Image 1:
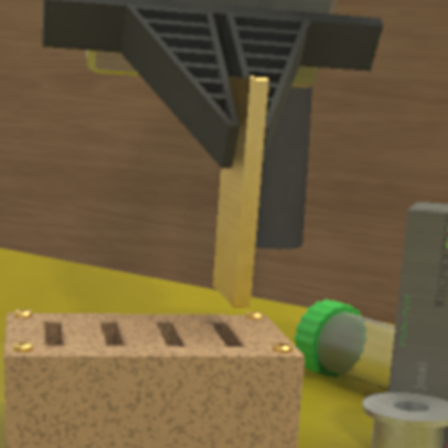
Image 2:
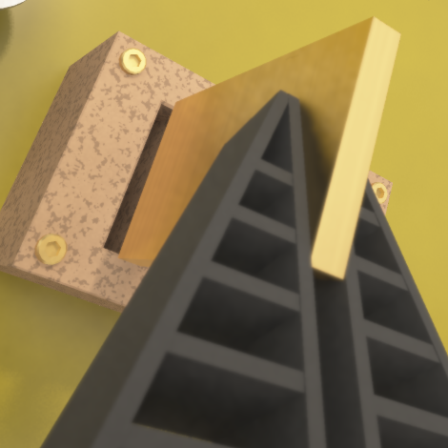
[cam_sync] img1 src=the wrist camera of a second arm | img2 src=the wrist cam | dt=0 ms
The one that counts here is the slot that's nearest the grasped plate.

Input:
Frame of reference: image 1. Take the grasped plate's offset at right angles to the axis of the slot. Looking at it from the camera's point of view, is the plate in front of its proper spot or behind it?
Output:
behind

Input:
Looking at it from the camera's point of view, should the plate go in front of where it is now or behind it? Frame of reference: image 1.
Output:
front
